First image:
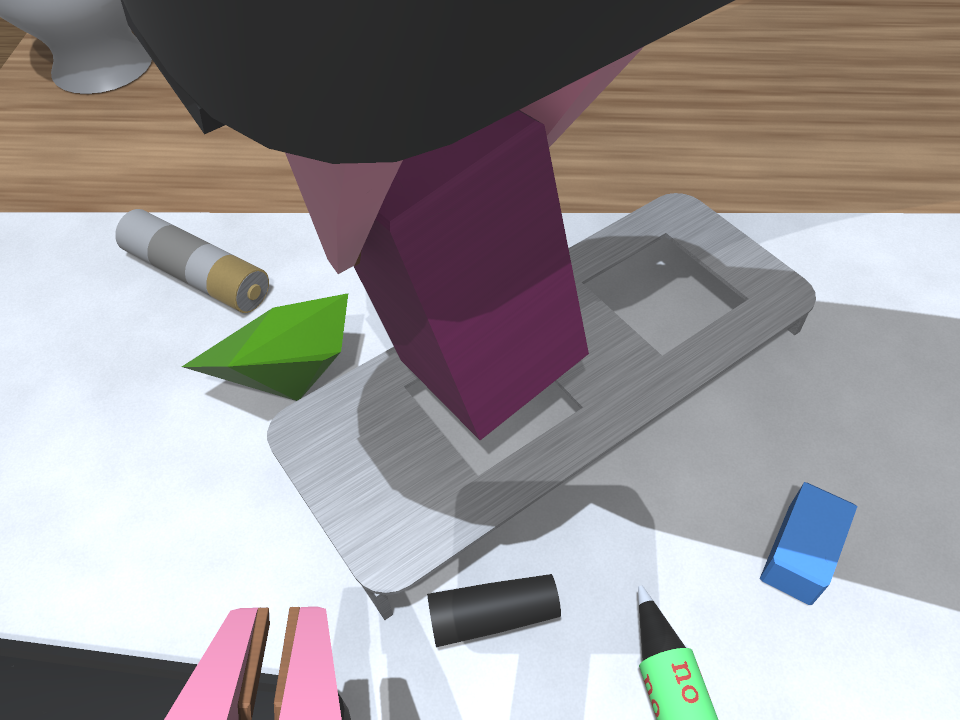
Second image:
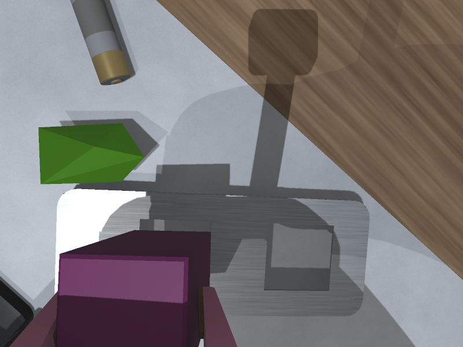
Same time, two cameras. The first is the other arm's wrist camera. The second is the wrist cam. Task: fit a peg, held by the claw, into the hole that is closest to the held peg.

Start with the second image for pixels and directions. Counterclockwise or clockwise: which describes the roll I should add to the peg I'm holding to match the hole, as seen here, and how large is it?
Clockwise, 1.8°.
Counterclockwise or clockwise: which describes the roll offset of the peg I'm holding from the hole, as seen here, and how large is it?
Counterclockwise, 1.8°.
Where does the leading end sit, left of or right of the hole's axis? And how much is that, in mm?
Left, 0.4 mm
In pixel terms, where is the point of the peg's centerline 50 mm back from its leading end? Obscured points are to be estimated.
[147, 294]
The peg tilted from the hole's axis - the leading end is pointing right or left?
Right
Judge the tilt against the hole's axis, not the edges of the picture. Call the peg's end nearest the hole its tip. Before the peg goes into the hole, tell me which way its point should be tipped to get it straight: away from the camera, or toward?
Toward
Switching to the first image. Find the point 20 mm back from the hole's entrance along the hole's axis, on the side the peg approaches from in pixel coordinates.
[491, 359]
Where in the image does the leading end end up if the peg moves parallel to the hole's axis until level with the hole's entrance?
[493, 400]
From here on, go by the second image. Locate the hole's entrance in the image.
[174, 254]
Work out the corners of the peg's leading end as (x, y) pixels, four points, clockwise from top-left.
[137, 232], [208, 233], [207, 307], [134, 305]
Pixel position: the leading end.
[171, 269]
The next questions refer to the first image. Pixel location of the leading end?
[492, 359]
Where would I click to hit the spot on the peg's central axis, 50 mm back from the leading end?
[451, 241]
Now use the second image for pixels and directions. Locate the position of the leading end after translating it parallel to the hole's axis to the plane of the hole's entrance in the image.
[173, 257]
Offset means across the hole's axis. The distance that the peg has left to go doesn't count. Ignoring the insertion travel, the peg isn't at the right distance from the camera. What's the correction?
Bring it closer to the camera.
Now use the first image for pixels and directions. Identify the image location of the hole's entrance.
[492, 396]
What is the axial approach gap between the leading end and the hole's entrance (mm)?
21.9 mm
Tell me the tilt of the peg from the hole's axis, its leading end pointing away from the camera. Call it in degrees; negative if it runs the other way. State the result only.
-0.6
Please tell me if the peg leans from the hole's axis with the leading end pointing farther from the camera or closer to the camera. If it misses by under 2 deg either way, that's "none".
none
